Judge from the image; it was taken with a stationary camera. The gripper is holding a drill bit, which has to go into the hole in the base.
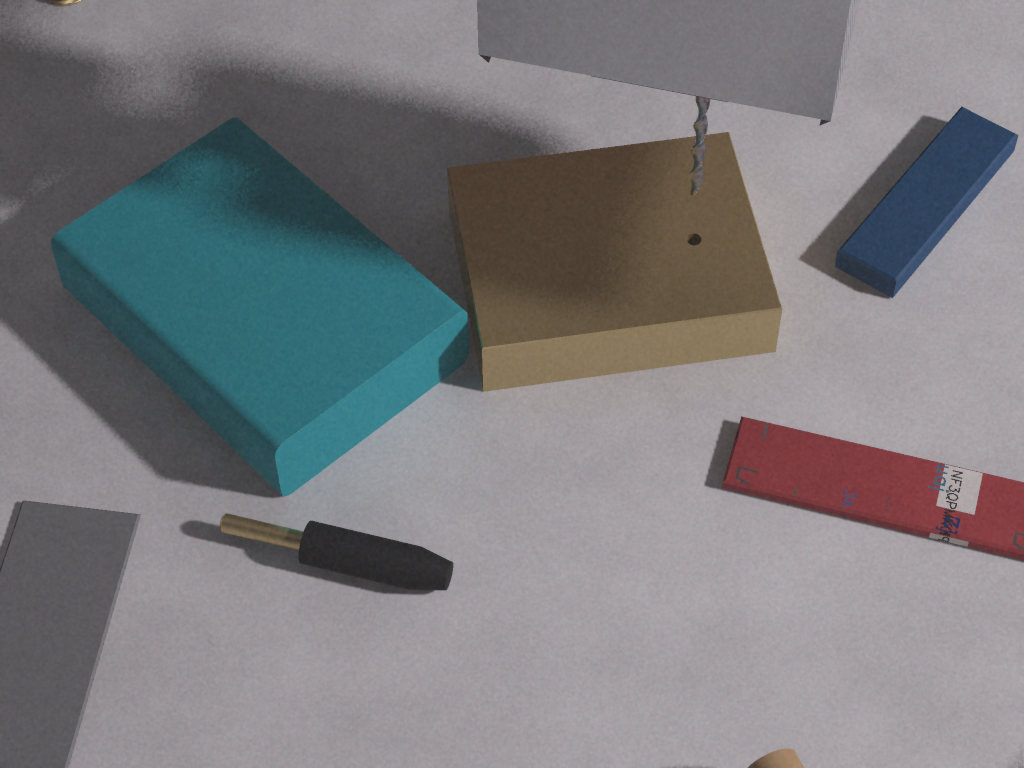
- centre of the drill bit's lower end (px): (694, 190)
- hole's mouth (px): (693, 239)
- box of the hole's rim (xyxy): [686, 233, 701, 245]
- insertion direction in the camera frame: [0.01, 0.58, 0.81]
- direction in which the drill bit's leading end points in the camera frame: [0.01, 0.58, 0.81]
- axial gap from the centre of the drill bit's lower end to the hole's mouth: 15.3 mm
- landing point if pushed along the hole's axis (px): (690, 237)
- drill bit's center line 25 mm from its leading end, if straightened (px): (702, 108)

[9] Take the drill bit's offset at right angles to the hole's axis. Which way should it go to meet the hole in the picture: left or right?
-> Right

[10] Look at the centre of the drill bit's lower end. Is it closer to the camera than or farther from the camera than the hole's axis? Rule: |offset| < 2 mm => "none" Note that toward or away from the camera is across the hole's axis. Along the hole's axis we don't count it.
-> none

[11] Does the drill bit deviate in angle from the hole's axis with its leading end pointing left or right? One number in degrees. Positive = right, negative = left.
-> 0
